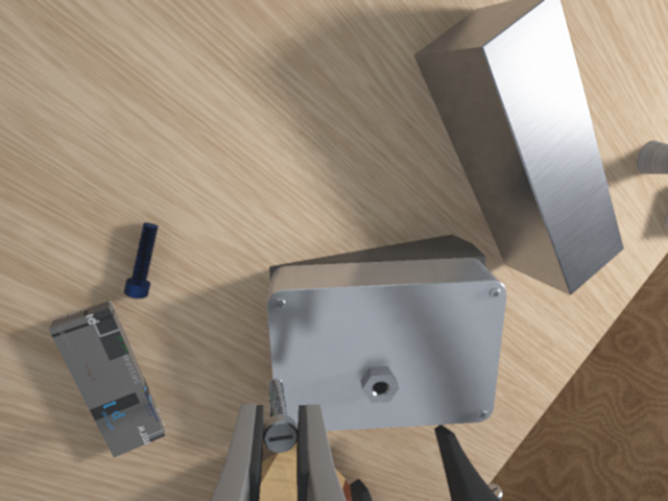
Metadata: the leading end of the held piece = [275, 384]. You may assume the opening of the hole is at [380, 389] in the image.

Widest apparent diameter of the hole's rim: 15 px
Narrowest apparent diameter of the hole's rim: 13 px
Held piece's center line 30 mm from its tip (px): [279, 425]
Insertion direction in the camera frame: [-0.04, -0.34, 0.94]
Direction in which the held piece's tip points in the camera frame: [-0.14, -0.17, 0.97]
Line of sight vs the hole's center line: 38°
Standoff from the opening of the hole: 0.3 cm
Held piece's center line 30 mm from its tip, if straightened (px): [270, 438]
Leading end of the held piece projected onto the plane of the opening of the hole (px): [276, 380]
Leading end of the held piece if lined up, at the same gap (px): [381, 393]

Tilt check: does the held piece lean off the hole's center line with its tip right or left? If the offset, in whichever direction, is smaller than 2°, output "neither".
Left

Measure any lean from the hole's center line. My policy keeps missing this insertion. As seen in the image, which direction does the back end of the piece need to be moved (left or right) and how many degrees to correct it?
Left, 7 degrees

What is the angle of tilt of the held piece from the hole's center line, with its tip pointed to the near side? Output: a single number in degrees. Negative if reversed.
-9

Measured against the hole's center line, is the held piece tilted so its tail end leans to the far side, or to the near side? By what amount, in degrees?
Near side, 9°

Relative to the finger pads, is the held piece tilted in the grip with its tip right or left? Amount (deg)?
Left, 4°

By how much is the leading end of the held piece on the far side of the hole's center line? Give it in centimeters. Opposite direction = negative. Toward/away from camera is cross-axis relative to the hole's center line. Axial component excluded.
-0.9

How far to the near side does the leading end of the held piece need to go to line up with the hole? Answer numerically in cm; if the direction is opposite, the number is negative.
-0.9
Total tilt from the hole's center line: 12°
